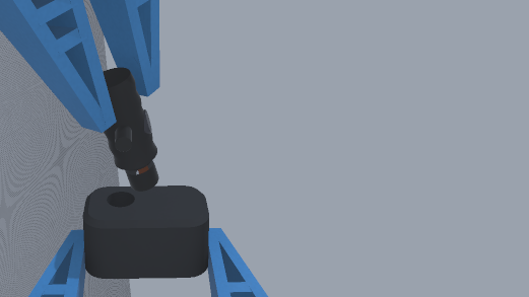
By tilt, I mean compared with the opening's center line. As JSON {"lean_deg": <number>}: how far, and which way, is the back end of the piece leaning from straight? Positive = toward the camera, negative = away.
{"lean_deg": 7}

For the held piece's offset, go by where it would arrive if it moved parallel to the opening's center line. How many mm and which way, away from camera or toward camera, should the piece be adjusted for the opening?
14.3 mm away from the camera.

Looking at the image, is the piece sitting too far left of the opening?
No

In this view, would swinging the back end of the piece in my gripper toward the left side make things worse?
Yes

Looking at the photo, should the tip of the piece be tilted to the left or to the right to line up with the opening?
To the left.

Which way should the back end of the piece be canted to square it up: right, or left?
It should be canted right.
